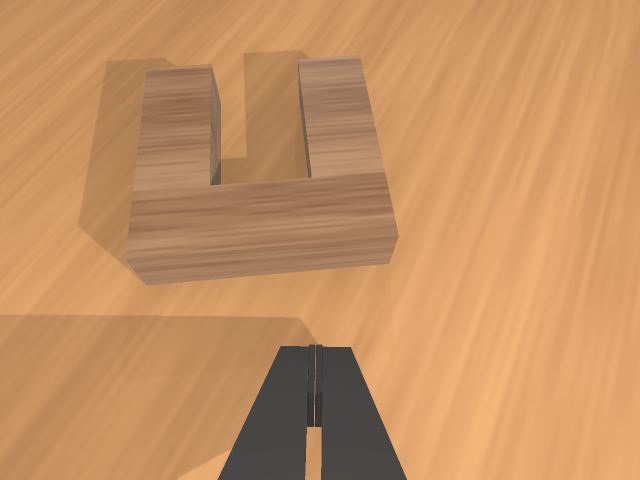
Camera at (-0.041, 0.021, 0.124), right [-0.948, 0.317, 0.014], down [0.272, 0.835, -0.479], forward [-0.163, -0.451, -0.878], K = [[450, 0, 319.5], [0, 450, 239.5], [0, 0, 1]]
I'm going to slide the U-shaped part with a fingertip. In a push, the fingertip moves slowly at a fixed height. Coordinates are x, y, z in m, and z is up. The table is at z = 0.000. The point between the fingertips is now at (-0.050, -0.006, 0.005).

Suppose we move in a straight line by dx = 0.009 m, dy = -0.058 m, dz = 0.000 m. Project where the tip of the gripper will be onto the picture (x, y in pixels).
(230, 195)

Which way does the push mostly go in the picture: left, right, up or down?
up

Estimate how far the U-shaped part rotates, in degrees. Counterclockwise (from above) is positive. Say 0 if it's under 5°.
-16

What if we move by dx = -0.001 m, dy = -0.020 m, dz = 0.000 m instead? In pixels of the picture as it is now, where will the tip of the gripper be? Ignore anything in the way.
(295, 293)

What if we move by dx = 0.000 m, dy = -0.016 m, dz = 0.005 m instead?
(296, 297)
